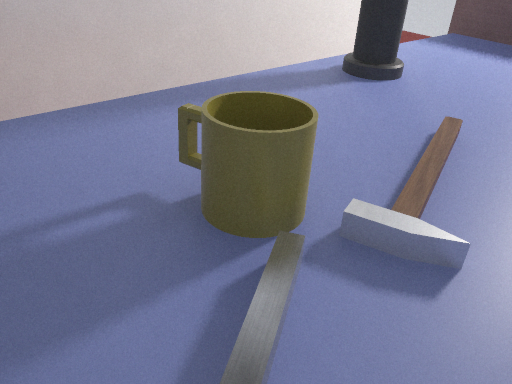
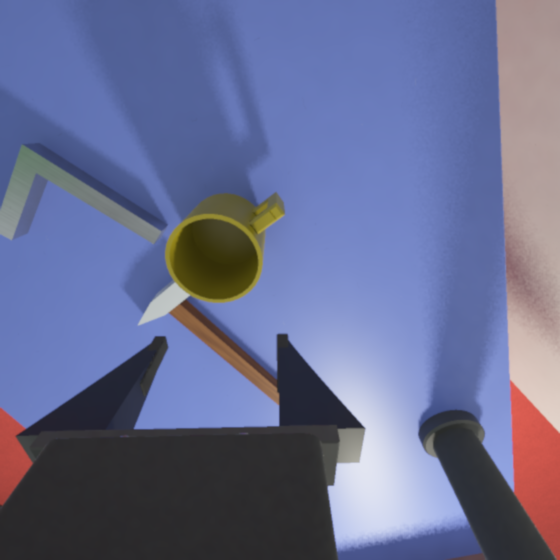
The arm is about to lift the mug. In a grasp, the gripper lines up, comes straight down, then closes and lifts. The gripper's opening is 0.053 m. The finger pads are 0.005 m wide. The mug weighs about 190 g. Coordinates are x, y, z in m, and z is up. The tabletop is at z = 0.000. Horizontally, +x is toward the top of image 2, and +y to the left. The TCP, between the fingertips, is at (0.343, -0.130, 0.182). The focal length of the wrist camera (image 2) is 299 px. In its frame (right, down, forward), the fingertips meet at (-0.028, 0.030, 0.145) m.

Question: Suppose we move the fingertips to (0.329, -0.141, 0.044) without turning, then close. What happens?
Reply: It's held firmly, and lifts cleanly.

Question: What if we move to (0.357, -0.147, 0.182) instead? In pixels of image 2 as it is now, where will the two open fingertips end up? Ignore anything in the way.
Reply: (199, 317) and (312, 315)

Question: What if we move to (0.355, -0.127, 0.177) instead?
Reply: (162, 315) and (271, 313)

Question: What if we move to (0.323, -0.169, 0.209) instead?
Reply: (247, 416) and (367, 413)
